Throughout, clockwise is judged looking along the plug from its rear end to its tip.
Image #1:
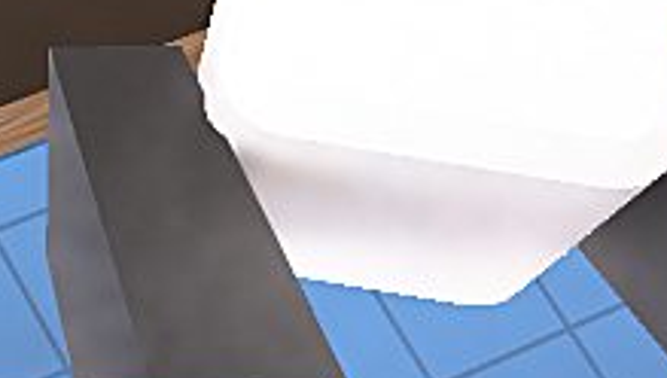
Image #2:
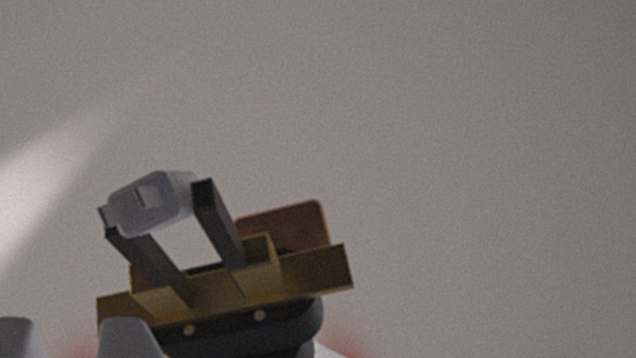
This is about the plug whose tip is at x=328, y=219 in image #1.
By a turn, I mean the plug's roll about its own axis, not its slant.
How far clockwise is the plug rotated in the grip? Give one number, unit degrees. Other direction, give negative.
11

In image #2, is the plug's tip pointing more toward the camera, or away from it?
Toward
